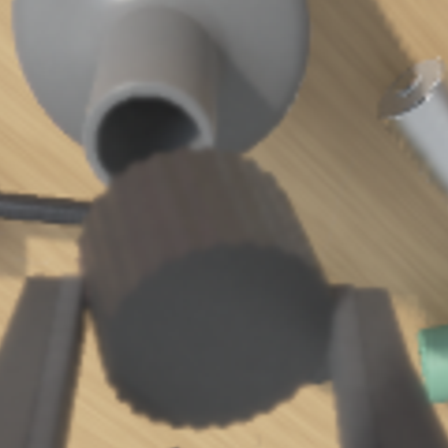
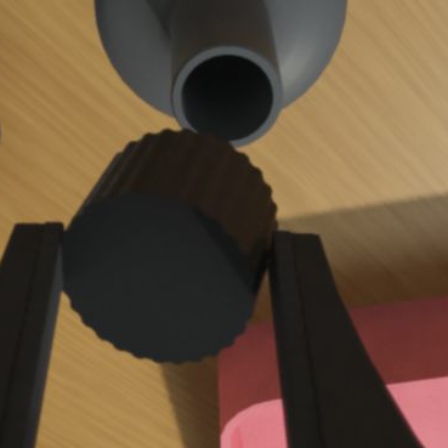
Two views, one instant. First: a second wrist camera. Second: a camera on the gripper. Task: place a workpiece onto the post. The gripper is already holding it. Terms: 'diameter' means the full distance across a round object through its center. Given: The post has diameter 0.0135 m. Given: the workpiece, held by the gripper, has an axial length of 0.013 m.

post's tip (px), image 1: (149, 146)
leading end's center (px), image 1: (187, 246)
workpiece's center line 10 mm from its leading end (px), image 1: (214, 320)
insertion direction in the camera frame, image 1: [-0.02, -0.69, 0.73]
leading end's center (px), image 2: (188, 214)
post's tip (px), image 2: (227, 99)
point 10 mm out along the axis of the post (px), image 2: (229, 141)
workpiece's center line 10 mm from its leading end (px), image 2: (162, 267)
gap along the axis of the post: 21.5 mm
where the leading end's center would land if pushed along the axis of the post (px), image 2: (188, 114)
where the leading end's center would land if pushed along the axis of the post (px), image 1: (194, 128)
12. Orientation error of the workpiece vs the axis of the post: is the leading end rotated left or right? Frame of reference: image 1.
left
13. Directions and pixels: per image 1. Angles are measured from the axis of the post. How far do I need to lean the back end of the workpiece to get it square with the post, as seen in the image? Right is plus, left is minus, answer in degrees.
-14°
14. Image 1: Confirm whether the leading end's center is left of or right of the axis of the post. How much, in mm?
4.3 mm right
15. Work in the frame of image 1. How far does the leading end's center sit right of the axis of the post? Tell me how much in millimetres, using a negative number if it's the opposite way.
4.3
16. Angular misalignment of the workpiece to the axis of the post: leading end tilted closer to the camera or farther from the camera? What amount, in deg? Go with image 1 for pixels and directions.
2° closer
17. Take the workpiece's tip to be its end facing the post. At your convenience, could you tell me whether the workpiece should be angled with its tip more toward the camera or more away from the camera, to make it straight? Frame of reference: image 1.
Away
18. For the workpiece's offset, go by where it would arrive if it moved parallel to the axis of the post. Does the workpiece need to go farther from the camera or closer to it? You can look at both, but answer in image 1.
Farther from the camera, by 2.5 mm.
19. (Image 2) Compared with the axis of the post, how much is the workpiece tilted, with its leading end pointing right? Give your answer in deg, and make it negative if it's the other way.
13
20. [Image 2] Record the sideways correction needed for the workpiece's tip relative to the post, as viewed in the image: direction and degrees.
Left, 13°
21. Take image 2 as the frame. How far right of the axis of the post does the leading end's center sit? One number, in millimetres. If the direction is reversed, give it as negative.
-4.7
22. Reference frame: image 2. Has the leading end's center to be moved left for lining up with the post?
no
